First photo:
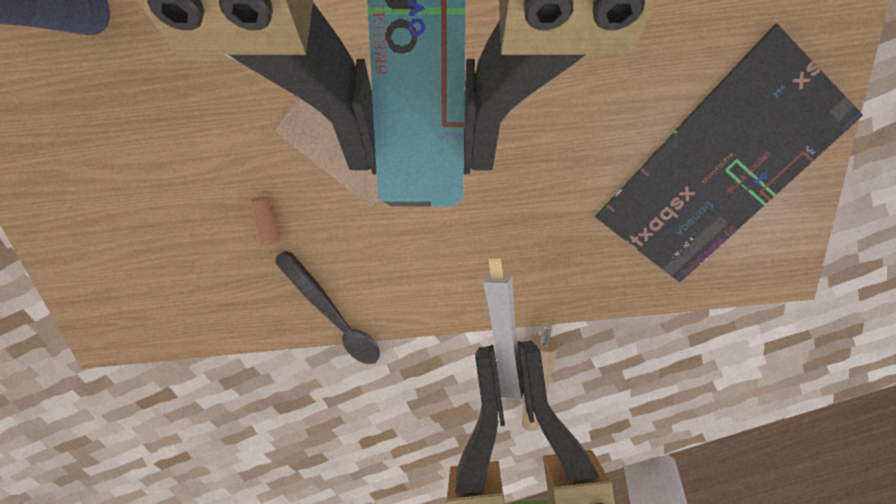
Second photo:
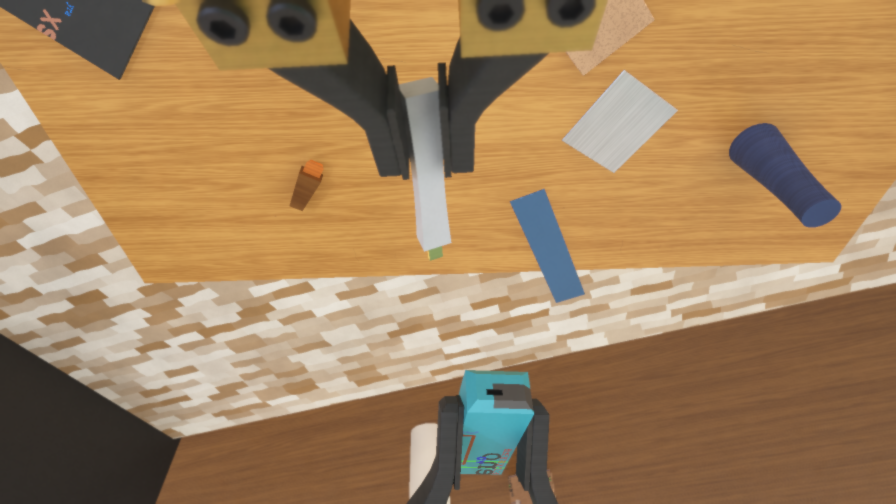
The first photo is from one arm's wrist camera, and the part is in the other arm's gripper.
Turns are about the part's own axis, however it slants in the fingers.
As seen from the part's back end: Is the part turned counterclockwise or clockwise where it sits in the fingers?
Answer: counterclockwise
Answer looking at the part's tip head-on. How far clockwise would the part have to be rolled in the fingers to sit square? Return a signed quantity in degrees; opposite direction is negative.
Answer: -20
